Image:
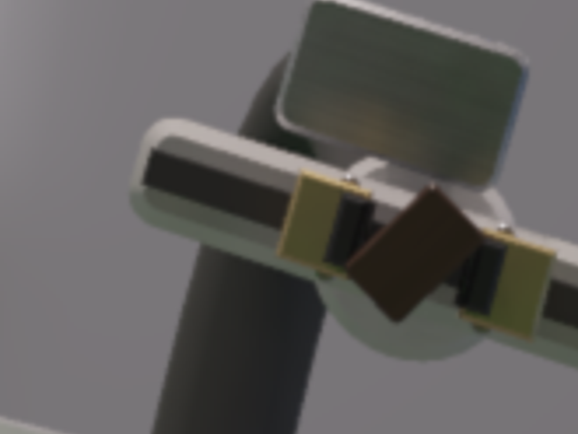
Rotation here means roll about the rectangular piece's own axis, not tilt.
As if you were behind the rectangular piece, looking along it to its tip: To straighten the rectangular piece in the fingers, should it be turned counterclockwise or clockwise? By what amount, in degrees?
29° clockwise
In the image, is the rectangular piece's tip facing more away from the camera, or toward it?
Toward
